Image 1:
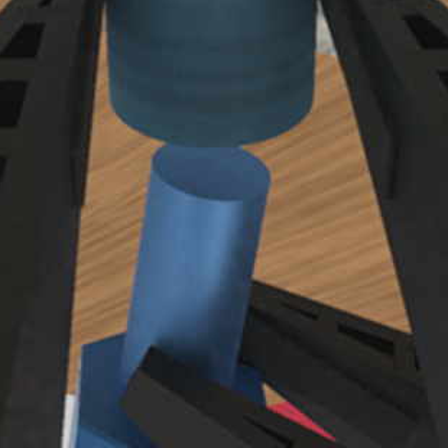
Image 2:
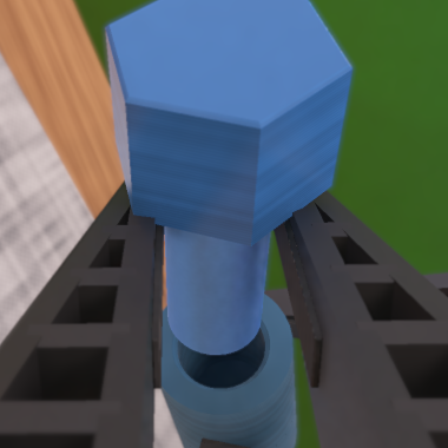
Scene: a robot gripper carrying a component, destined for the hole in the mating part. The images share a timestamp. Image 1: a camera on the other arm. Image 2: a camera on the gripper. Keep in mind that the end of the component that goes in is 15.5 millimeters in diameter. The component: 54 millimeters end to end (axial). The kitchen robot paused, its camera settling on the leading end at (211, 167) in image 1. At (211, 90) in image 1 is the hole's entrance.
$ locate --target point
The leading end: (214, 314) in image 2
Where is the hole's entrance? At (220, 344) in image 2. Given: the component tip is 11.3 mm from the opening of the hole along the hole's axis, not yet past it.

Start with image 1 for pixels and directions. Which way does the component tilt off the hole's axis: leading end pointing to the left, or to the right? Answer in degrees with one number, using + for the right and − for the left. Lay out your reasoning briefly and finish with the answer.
Leading end at (211, 167)
20 mm back along its center line: (188, 300)
If it were straight, that would be at (212, 292)
The difference has a component of 22.9 px to the left
At about 7.39 px/mm, that's 22.9 / 7.39 = 3.1 mm
Its rear end leans asin(3.1 / 20) = 9° that way, so its leading end points to the right
So: +9
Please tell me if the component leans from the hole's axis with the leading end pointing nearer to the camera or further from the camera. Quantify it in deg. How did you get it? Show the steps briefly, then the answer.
Leading end at (211, 167)
20 mm back along its center line: (188, 300)
If it were straight, that would be at (212, 292)
The difference has a component of 9.6 px nearer to the camera
At about 5.28 px/mm, that's 9.6 / 5.28 = 1.8 mm
Its rear end leans asin(1.8 / 20) = 5° that way, so its leading end points further from the camera
So: Further, 5°
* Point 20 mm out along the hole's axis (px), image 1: (211, 223)
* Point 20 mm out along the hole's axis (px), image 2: (208, 288)
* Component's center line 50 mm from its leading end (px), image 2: (222, 71)
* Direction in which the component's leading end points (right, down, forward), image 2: [0.03, 0.72, 0.69]
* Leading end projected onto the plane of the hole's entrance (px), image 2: (220, 344)
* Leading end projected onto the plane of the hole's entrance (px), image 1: (211, 90)
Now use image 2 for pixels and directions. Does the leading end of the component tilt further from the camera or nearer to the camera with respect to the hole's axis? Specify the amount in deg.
Nearer, 6°
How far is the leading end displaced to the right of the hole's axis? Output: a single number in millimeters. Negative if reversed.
0.0
